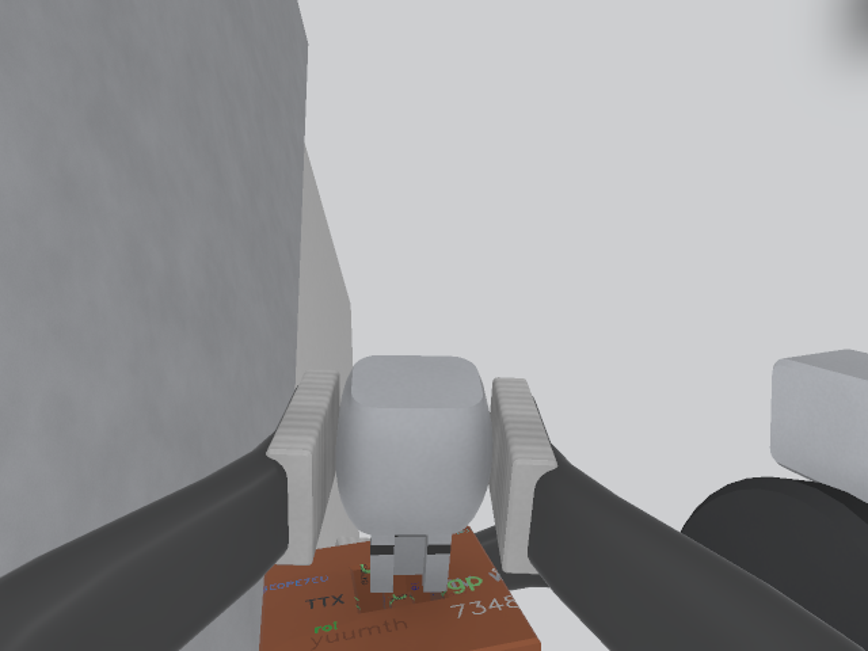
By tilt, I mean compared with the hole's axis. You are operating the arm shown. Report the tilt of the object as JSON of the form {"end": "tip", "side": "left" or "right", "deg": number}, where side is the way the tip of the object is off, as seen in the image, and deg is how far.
{"end": "tip", "side": "left", "deg": 5}

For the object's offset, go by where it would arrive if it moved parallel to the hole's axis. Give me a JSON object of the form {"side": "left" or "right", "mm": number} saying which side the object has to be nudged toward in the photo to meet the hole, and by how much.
{"side": "left", "mm": 2.2}

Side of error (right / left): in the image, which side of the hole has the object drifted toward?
Right

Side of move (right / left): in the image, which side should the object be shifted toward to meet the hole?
Left

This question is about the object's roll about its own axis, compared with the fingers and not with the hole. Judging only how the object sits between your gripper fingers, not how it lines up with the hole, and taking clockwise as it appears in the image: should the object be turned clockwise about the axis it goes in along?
Yes

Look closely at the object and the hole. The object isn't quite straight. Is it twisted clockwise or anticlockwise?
clockwise

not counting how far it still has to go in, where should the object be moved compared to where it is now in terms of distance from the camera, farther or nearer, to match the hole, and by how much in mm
nearer, 1.0 mm

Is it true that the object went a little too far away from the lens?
Yes

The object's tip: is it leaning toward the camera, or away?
away

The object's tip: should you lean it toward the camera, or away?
toward

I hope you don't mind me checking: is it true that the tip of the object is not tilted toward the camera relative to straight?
Yes
